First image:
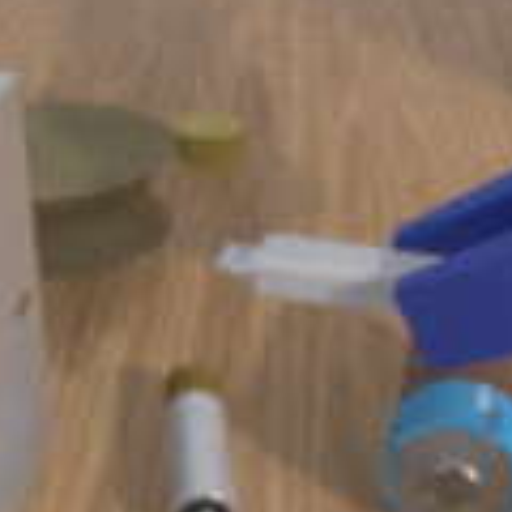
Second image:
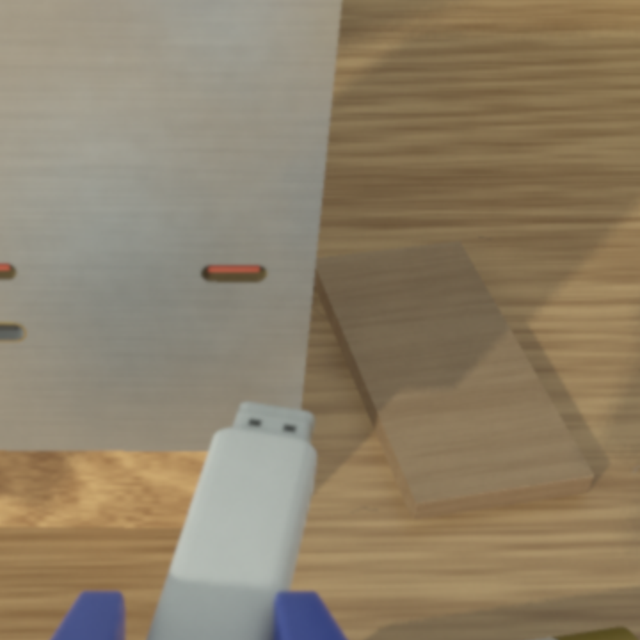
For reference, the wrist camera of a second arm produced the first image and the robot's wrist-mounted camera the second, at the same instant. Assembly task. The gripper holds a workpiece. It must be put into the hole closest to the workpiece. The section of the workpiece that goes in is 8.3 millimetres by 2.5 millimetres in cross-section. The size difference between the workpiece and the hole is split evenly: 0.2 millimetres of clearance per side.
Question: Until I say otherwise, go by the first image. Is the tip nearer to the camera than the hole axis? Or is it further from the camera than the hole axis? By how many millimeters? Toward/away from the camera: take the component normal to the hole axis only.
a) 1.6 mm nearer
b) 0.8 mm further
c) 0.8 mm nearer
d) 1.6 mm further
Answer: a
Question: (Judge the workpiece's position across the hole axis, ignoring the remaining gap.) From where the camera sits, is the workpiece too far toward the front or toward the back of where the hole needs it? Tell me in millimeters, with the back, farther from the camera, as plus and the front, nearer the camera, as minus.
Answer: -1.6 mm
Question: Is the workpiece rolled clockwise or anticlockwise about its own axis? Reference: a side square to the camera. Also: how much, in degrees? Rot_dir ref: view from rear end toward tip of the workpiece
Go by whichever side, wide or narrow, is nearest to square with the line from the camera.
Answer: Can't tell exactly from this view: somewhere between 5° clockwise and 37° anticlockwise. A closer look or another angle would help.
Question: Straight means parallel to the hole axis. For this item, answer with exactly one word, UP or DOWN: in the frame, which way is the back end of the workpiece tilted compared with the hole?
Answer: DOWN
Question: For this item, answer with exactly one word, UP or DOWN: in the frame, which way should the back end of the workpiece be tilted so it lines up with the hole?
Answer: UP
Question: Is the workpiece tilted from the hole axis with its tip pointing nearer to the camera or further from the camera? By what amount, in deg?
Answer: 13° further
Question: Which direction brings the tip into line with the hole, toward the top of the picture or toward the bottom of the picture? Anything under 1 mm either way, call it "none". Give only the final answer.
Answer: down
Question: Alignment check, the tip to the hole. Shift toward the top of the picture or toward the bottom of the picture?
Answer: down
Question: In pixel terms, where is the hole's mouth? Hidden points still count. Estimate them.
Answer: (24, 304)
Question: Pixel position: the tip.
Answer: (222, 258)
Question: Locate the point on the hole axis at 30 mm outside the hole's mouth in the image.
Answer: (192, 313)
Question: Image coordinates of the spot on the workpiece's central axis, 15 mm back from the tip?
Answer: (307, 269)
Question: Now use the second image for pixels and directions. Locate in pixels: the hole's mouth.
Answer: (234, 273)
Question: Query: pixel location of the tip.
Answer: (277, 413)
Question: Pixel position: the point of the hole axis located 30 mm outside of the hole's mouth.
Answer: (239, 440)
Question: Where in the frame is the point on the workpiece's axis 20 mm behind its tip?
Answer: (238, 552)
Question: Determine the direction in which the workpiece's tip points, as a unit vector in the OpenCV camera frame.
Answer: [0.23, -0.64, 0.73]
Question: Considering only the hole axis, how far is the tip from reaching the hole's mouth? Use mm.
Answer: 34.8 mm
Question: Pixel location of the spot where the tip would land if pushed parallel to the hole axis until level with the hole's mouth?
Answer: (264, 216)
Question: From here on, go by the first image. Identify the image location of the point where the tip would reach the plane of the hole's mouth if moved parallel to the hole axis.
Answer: (24, 248)
